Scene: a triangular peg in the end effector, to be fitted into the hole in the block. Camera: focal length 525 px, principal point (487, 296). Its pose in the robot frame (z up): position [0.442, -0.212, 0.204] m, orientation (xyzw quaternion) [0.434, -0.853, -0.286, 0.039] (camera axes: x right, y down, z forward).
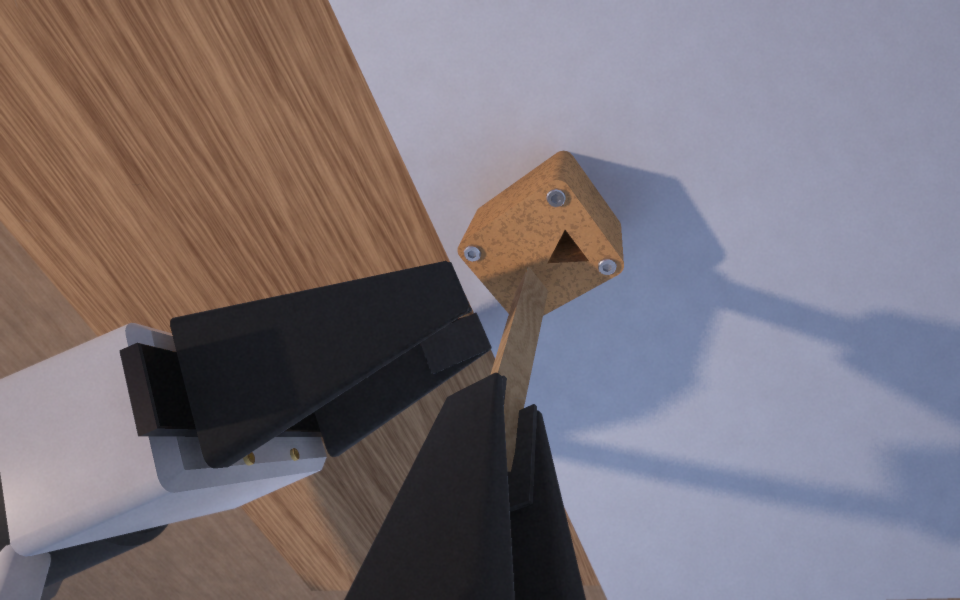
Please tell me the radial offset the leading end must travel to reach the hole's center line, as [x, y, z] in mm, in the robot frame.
[1.9, -17.1, 0.0]
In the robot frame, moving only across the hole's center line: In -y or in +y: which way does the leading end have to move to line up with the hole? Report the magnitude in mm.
-y, 17.1 mm
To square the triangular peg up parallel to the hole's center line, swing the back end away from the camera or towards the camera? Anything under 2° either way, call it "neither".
neither
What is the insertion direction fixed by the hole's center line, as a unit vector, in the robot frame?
[0.00, 0.00, -1.00]
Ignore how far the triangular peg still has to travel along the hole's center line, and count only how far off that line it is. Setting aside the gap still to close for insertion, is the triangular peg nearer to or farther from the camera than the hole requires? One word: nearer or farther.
farther
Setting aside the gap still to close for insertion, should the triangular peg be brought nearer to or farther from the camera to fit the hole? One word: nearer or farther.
nearer
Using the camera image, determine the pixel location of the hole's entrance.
(567, 251)
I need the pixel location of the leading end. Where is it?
(530, 282)
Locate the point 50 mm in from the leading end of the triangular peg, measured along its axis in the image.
(507, 370)
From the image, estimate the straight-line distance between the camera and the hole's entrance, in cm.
19.0 cm
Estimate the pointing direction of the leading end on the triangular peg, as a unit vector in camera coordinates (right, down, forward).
[0.20, -0.53, 0.82]
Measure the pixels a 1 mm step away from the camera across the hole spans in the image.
2.5
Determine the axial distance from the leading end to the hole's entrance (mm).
3.3 mm
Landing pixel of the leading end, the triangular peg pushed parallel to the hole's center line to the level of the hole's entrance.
(531, 277)
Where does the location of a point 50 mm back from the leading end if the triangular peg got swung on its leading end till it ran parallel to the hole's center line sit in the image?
(511, 368)
